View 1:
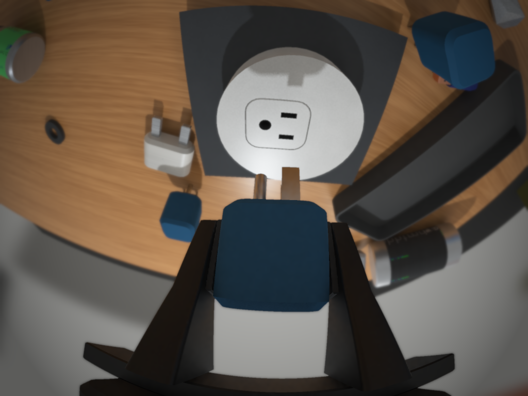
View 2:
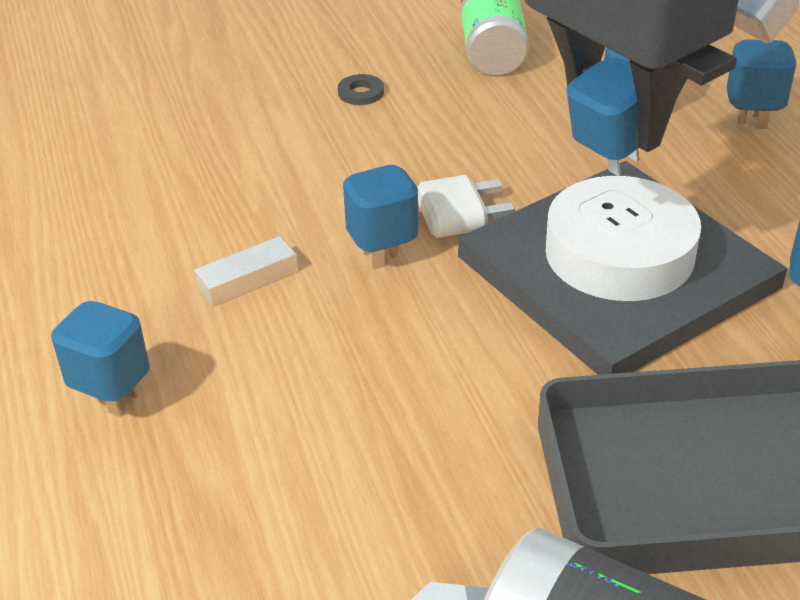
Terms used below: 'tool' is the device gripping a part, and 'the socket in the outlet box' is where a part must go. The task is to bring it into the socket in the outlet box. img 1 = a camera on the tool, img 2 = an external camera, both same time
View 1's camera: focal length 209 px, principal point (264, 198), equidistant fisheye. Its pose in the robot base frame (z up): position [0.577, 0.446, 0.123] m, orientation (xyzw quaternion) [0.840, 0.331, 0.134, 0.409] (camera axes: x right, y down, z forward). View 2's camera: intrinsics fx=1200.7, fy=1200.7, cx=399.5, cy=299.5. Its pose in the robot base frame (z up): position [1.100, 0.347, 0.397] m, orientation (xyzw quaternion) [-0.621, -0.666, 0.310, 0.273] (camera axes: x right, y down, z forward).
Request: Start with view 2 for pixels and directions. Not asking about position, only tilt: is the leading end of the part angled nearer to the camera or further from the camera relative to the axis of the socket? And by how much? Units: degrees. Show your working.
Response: If it were straight, the part would be seen about 56° from end-on
It's seen about 47° from end-on
Its tail end leans 56 - 47 = 9° nearer to the camera, so its leading end points further from the camera
Answer: further, 9°
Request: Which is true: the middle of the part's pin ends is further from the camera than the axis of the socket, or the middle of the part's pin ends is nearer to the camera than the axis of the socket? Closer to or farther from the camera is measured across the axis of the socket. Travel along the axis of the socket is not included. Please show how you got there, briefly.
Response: View 2: leading end at (616, 161), socket at (615, 211)
View 1: leading end at (276, 176), socket at (277, 125)
Let g be the gap along the axis, d the offset away from view 2's camera, and s the offset to the right in view 2
s ≈ -2.6 mm
In view 2 it looks 23.9 mm out along the axis: 0.8 g + 0.6 d = 23.9
In view 1 it looks 19.5 mm out along the axis: 0.52 g - 0.67 d - 0.53 s = 19.5
Solving: g = 31.7 mm, d = -2.4 mm
Answer: nearer
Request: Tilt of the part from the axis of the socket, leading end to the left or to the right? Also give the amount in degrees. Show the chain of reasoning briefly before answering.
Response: Leading end at (616, 161)
30 mm back along its center line: (611, 113)
If it were straight, that would be at (622, 107)
The difference has a component of 10.3 px to the left
At about 2.19 px/mm, that's 10.3 / 2.19 = 4.7 mm
Its tail end leans asin(4.7 / 30) = 9° that way, so its leading end points to the right
Answer: right, 9°
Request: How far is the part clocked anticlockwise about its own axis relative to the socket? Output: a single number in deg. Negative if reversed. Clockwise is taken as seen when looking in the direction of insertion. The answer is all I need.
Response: 4
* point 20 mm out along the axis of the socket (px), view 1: (277, 150)
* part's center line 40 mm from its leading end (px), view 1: (271, 283)
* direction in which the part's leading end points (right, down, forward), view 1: [0.05, -0.90, 0.44]
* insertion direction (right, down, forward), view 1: [0.04, -0.78, 0.63]
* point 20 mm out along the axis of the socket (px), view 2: (619, 178)
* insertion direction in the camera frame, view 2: [0.02, 0.75, 0.66]
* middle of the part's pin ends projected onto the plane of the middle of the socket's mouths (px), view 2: (610, 214)
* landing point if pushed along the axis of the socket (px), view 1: (276, 131)
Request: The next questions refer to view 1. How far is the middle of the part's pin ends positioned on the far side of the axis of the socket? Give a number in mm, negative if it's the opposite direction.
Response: 3.6
